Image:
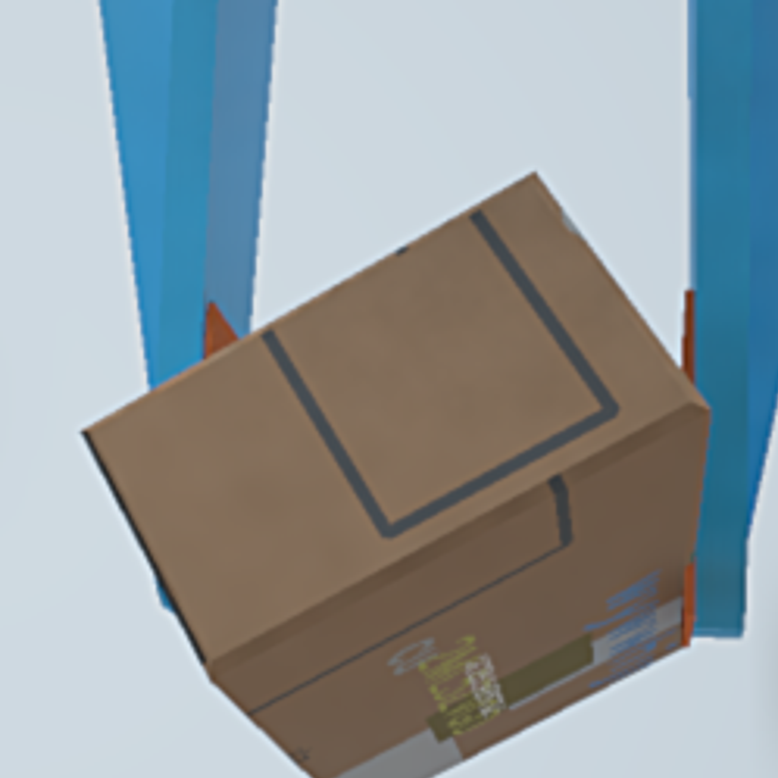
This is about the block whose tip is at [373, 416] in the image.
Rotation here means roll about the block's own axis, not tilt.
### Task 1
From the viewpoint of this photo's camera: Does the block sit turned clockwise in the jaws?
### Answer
no

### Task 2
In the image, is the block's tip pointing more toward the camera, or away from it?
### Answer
toward

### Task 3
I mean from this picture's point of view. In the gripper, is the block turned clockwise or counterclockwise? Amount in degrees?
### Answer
counterclockwise, 32°

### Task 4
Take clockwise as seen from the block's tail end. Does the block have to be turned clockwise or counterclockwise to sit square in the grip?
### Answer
counterclockwise
